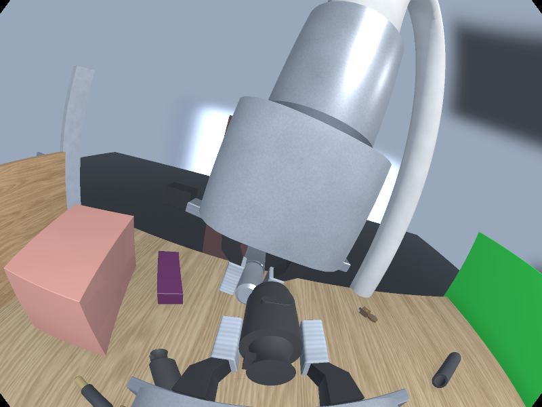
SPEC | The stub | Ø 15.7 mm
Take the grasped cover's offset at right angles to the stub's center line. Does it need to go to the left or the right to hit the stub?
left
